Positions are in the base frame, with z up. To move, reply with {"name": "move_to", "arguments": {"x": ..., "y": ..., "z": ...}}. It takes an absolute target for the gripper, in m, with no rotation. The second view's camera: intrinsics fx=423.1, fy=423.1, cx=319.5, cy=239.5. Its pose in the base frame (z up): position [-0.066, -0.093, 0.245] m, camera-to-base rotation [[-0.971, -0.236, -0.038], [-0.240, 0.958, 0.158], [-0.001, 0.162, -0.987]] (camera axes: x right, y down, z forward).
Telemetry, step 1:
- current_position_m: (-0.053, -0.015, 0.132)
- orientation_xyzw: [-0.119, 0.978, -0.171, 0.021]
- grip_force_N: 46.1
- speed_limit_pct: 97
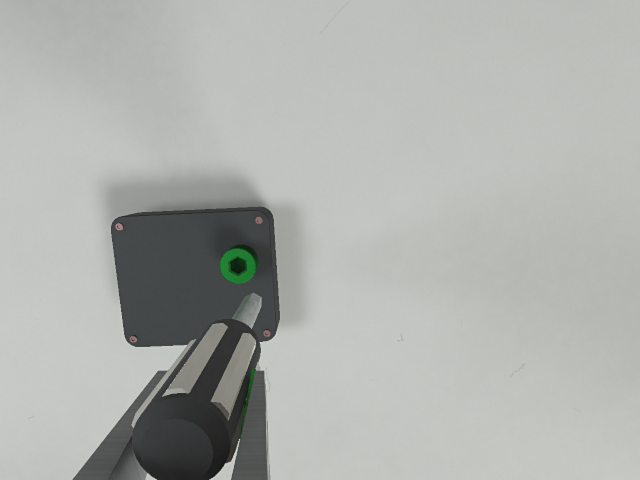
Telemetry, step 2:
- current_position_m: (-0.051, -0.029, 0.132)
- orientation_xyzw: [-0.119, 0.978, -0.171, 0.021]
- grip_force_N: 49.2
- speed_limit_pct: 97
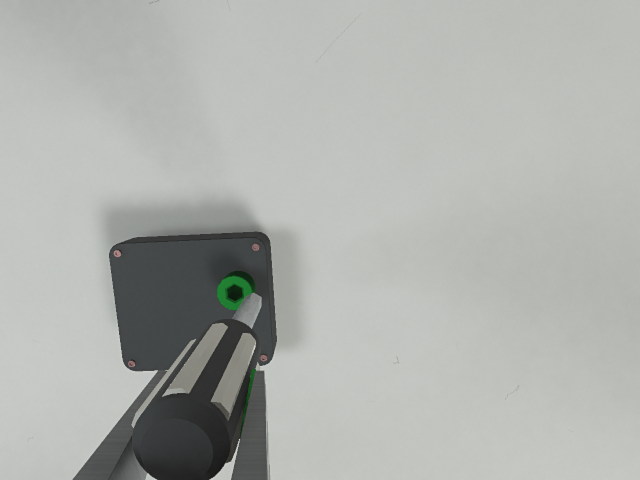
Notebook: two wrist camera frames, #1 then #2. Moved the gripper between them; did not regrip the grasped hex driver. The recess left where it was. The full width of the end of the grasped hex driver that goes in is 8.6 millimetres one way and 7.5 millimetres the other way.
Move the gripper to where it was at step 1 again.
{"name": "move_to", "arguments": {"x": -0.053, "y": -0.015, "z": 0.132}}
